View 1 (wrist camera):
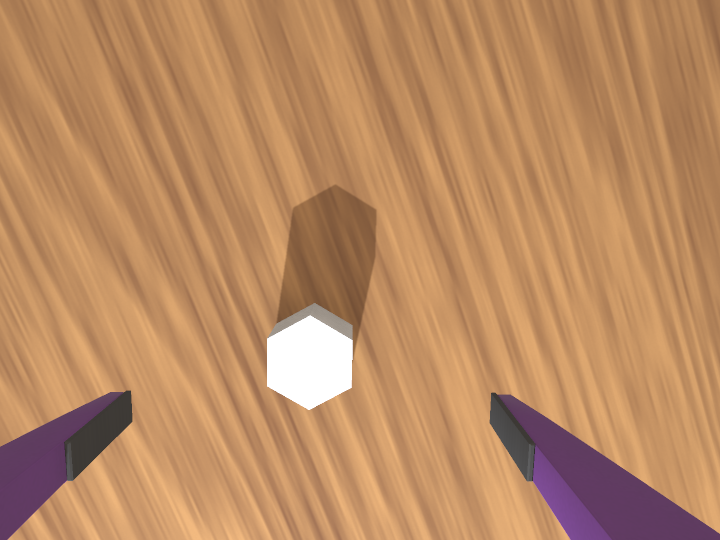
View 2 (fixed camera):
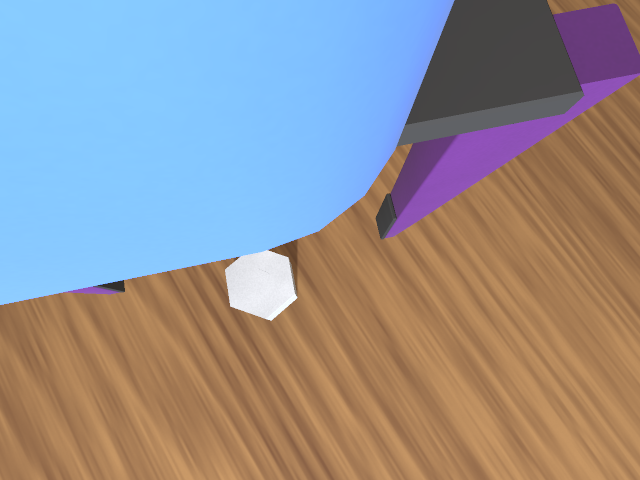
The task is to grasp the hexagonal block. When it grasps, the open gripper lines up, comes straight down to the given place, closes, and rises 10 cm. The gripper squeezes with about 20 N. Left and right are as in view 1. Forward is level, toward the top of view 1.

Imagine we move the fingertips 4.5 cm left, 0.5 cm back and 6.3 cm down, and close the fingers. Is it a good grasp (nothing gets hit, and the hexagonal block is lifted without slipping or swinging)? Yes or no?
No

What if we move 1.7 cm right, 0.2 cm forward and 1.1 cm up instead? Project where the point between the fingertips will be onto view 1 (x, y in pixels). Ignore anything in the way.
[374, 414]

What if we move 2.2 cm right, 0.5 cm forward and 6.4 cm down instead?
[376, 330]

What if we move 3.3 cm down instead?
[320, 367]

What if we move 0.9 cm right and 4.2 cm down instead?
[346, 359]
